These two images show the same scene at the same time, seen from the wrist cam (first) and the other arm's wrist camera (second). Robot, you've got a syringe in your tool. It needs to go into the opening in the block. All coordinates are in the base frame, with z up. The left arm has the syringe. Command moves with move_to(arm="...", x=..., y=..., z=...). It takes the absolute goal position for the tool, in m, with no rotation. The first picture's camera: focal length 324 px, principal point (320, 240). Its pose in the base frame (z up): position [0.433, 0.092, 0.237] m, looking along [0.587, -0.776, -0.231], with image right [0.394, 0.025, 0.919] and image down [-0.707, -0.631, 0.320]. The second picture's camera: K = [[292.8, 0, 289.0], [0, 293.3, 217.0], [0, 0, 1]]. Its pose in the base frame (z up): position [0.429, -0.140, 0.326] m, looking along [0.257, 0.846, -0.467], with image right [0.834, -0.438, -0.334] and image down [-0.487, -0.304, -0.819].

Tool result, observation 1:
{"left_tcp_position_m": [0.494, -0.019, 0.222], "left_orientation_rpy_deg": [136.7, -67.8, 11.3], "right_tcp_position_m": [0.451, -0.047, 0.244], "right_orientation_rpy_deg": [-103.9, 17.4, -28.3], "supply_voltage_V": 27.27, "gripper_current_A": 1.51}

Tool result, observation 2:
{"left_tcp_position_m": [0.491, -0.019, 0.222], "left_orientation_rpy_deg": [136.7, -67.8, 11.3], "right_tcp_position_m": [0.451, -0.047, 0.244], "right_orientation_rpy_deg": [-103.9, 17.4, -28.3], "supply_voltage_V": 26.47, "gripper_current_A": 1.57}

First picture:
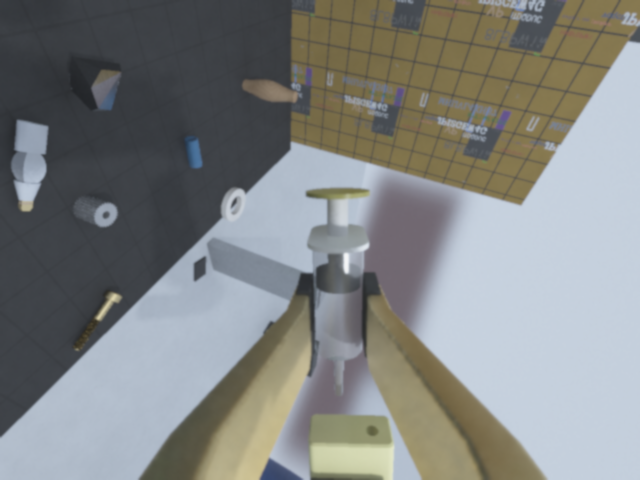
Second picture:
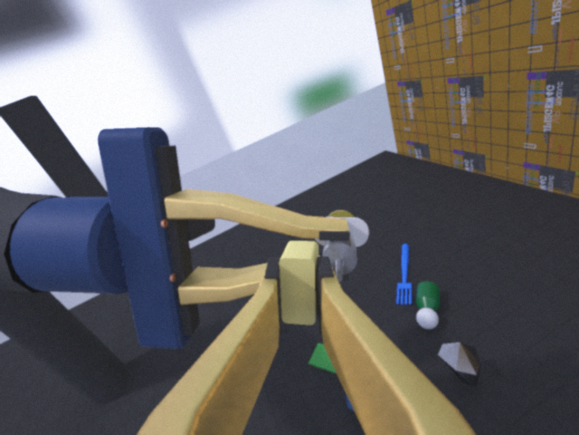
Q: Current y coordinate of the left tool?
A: -0.019 m
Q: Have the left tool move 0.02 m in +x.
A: move_to(arm="left", x=0.511, y=-0.019, z=0.222)
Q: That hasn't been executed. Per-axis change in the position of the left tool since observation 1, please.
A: [-0.003, 0.000, 0.000]
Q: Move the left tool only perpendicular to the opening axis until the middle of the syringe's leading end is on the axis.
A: move_to(arm="left", x=0.482, y=-0.009, z=0.237)
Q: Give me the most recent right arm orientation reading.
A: [-103.9, 17.4, -28.3]
